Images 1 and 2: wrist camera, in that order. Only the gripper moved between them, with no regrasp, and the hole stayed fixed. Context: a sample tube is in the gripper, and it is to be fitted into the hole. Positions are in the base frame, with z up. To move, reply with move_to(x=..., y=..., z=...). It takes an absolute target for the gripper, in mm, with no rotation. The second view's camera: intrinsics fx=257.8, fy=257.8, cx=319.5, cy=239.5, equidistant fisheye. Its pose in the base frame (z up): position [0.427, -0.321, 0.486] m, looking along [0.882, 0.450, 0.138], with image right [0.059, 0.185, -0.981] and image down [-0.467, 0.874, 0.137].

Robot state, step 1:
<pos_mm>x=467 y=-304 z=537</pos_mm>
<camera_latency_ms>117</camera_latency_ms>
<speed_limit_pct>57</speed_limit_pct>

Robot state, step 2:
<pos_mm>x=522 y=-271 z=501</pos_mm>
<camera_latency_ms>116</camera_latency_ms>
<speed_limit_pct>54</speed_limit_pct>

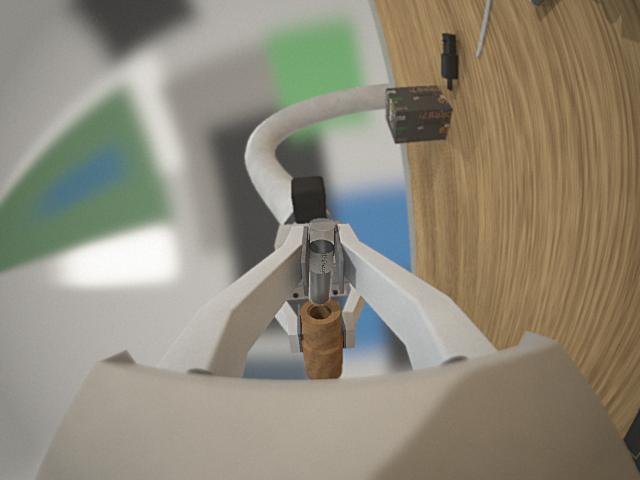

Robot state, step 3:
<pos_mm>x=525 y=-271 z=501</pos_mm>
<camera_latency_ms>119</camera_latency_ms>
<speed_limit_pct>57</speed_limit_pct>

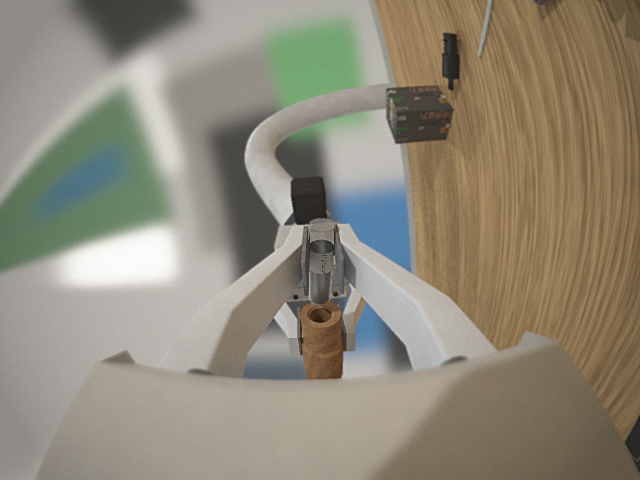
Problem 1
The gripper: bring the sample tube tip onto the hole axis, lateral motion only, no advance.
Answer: move_to(x=522, y=-271, z=501)
